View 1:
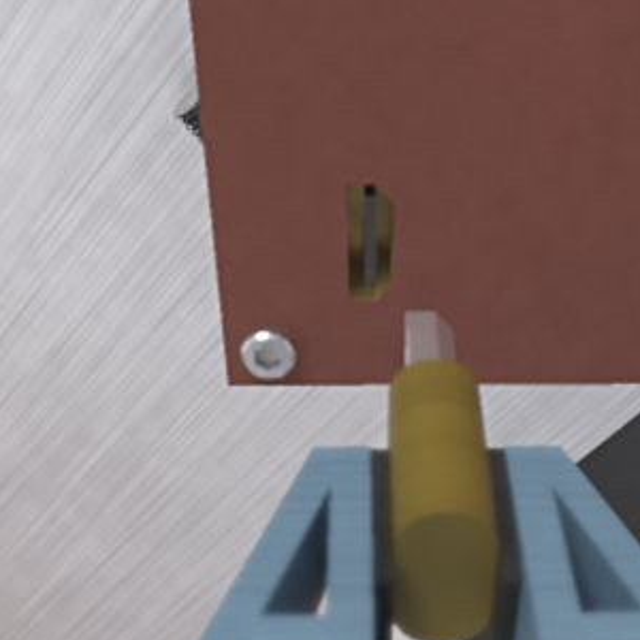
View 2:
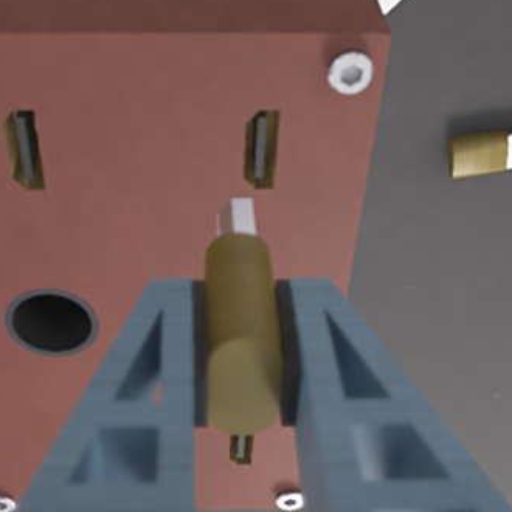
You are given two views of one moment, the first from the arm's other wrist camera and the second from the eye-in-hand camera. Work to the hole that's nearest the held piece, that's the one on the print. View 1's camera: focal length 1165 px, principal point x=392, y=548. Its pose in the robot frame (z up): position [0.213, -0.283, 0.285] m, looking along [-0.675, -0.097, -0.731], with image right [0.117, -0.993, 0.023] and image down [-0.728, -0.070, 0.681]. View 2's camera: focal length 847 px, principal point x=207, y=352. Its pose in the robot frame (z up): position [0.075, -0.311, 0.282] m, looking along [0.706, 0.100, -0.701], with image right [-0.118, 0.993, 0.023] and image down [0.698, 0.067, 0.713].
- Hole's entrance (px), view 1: x=370, y=244
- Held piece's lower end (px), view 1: x=427, y=368
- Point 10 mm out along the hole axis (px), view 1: x=371, y=289
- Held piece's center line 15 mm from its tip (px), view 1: x=435, y=466
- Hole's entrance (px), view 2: x=260, y=151
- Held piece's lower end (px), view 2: x=233, y=240
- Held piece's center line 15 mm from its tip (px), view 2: x=238, y=308
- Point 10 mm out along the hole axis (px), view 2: x=265, y=186
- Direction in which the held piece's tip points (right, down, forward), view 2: [-0.02, -0.69, 0.73]
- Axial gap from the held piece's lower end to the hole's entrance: 24 mm
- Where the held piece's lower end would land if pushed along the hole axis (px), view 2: x=226, y=147
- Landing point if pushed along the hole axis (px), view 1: x=418, y=250
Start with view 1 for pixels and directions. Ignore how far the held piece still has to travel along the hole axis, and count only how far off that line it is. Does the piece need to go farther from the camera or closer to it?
Closer to the camera, by 1 mm.
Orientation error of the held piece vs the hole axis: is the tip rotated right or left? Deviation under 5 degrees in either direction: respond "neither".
neither
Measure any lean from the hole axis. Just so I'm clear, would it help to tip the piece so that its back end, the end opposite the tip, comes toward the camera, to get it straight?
Yes
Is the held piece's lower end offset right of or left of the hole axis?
Right
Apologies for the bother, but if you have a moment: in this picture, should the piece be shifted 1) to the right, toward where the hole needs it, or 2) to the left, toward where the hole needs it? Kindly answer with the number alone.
2
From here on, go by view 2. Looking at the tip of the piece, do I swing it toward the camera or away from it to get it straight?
Toward
